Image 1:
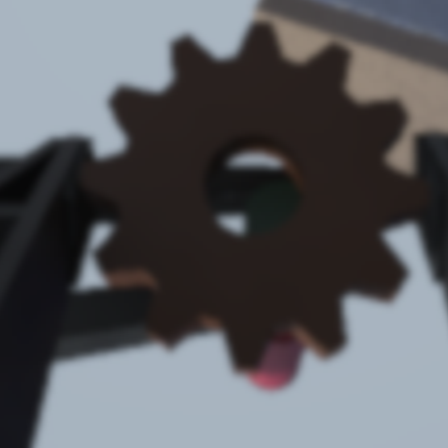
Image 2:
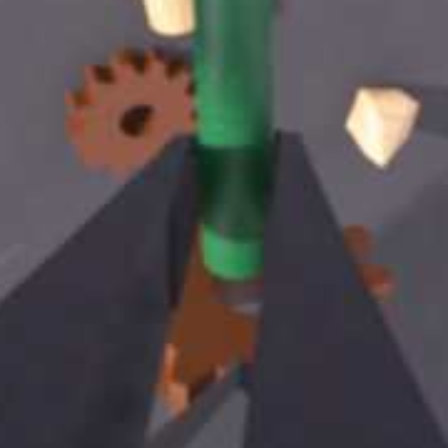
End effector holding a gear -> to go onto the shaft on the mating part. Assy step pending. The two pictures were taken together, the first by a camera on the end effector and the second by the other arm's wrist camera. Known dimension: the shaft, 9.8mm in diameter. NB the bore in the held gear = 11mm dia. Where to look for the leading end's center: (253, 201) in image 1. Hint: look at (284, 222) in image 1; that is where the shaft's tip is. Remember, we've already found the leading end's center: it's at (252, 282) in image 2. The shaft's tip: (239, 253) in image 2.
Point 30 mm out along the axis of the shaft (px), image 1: (290, 157)
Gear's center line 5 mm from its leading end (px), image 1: (253, 191)
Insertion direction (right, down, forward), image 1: [0.03, 0.43, 0.90]
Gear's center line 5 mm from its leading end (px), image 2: (253, 310)
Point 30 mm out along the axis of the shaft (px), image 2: (243, 410)
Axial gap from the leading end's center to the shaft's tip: 2.0 mm
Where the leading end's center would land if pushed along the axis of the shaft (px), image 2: (252, 271)
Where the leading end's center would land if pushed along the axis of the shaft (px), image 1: (253, 205)
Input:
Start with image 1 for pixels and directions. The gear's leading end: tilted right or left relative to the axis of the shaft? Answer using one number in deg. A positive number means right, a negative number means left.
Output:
0
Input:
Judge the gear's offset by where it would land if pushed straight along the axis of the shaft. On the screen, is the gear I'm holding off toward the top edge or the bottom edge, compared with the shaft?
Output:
top
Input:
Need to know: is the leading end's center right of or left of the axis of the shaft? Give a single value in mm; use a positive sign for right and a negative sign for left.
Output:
-3.5
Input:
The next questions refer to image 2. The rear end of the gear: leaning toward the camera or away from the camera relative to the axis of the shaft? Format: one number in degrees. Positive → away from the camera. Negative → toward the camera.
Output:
0
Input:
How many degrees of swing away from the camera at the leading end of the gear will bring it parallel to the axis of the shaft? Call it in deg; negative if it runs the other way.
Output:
0
